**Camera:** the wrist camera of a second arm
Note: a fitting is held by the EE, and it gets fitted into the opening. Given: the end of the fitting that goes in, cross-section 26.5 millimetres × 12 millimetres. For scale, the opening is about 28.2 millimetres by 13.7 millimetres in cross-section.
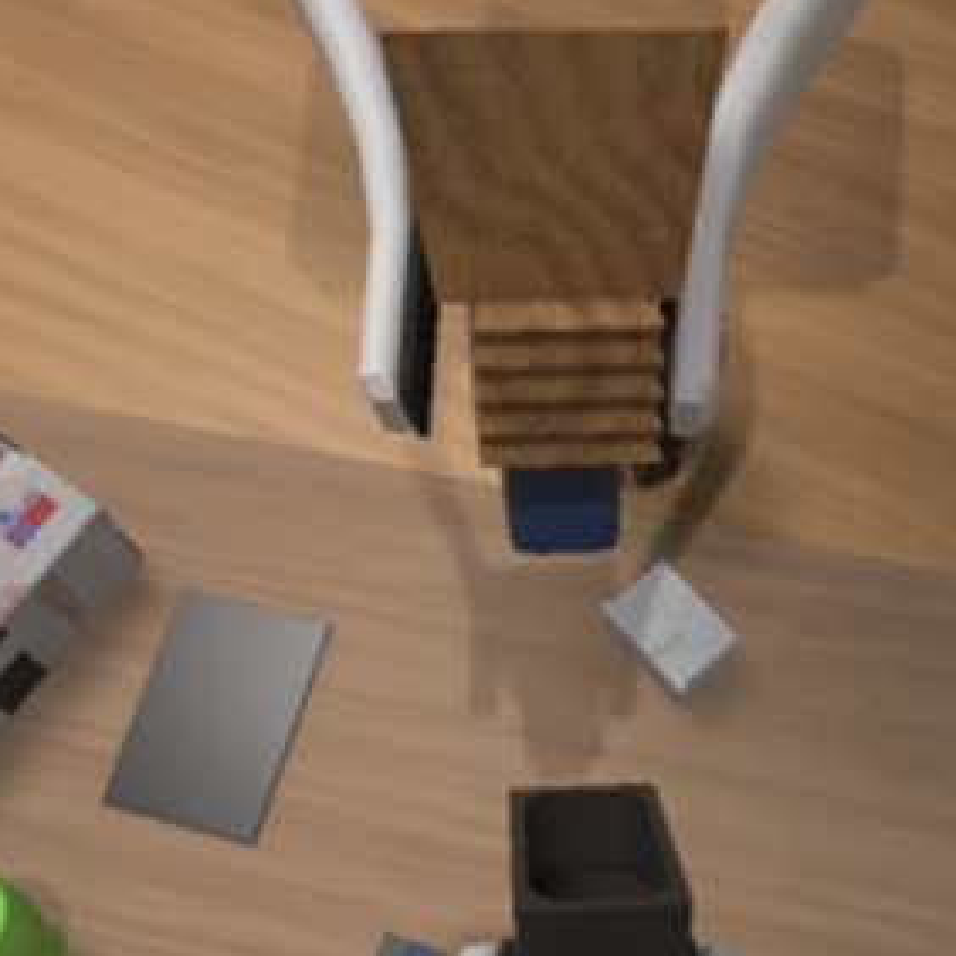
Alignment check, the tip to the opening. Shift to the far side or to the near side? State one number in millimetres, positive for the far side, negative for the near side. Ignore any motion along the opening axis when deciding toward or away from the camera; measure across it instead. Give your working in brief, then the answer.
Tip at [558, 524], opening at [591, 840]
Gap along the axis ≈ 25.5 mm
Pushed straight in, it lands at [564, 742]
Its miss has a component of 97.2 px to the far side
Scale that way ≈ 3.15 px/mm
Offset = 97.2 / 3.15 = 30.9 mm
Answer: -30.9
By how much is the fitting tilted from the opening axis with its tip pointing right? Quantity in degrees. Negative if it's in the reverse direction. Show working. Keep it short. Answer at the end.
Tip at [558, 524]
30 mm back along its center line: [548, 201]
If it were straight, that would be at [548, 202]
The difference has a component of 0.3 px left
At about 10.07 px/mm, that's 0.3 / 10.07 = 0.0 mm
Its rear end leans asin(0.0 / 30) = 0° that way
Answer: 0
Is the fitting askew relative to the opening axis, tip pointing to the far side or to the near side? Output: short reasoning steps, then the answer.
If it were straight, the fitting would be seen about 81° from end-on
It's seen about 77° from end-on
Its rear end leans 81 - 77 = 4° to the near side, so its tip points to the far side
Answer: far side
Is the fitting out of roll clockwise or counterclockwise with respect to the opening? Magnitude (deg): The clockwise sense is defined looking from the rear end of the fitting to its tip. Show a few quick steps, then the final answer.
Across its tip, its midline runs from [508, 526] to [607, 522]
Matched to the opening, that would run from [508, 526] to [607, 523]
So it's rolled about 1° counterclockwise
Answer: counterclockwise, 1°
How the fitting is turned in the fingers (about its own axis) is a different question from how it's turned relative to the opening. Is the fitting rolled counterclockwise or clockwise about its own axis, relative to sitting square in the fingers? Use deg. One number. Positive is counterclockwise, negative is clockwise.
13
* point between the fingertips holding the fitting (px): [536, 418]
